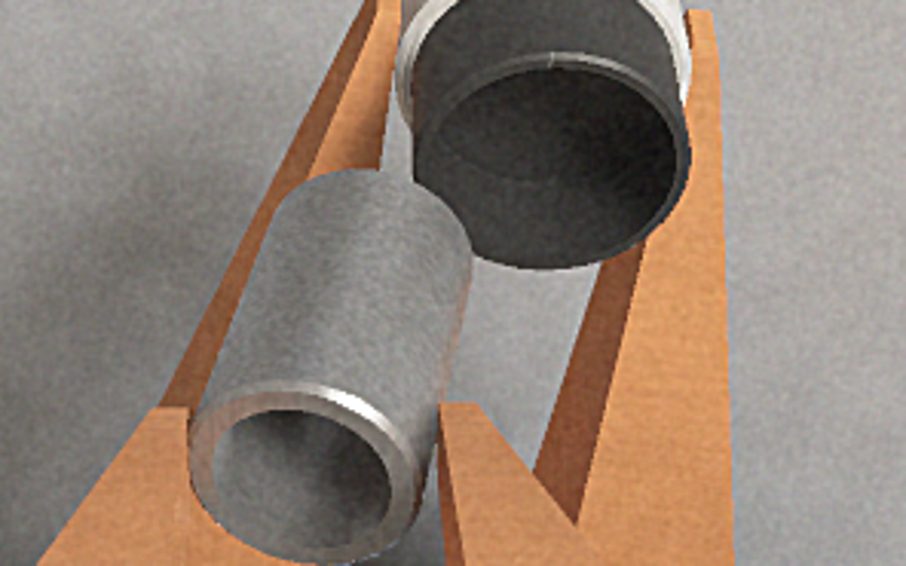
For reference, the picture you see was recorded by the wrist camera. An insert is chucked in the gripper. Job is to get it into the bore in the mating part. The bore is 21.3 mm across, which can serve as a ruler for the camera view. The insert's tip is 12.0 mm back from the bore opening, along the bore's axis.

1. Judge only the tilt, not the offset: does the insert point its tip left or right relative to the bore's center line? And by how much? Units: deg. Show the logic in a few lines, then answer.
Tip at [369, 257]
20 mm back along its center line: [320, 417]
If it were straight, that would be at [365, 438]
The difference has a component of 43.5 px left
At about 13.8 px/mm, that's 43.5 / 13.8 = 3.2 mm
Its rear end leans asin(3.2 / 20) = 9° that way, so its tip points right
Answer: right, 9 degrees
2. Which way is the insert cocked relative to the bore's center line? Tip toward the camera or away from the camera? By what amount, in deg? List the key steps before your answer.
Tip at [369, 257]
20 mm back along its center line: [320, 417]
If it were straight, that would be at [365, 438]
The difference has a component of 19.3 px toward the camera
At about 9.72 px/mm, that's 19.3 / 9.72 = 2.0 mm
Its rear end leans asin(2.0 / 20) = 6° that way, so its tip points away from the camera
Answer: away, 6 degrees
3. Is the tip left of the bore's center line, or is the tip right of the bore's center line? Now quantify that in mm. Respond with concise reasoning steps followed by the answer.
Tip at [369, 257], bore at [551, 169]
Gap along the axis ≈ 12.0 mm
Pushed straight in, it lands at [371, 165]
Its miss has a component of 179.6 px left
Scale that way ≈ 11.73 px/mm
Offset = 179.6 / 11.73 = 15.3 mm
Answer: left, 15.3 mm
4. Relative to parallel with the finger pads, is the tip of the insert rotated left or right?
right
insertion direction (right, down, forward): [0.04, -0.62, 0.79]
